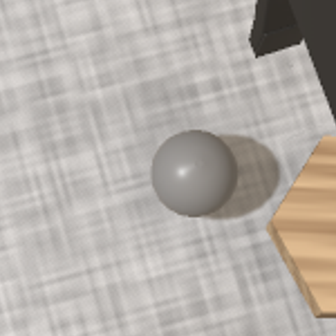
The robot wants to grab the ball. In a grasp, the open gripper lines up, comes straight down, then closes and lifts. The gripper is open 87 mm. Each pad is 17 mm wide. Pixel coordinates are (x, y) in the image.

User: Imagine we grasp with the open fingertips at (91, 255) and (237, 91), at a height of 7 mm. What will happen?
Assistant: It's held firmly, and lifts cleanly.
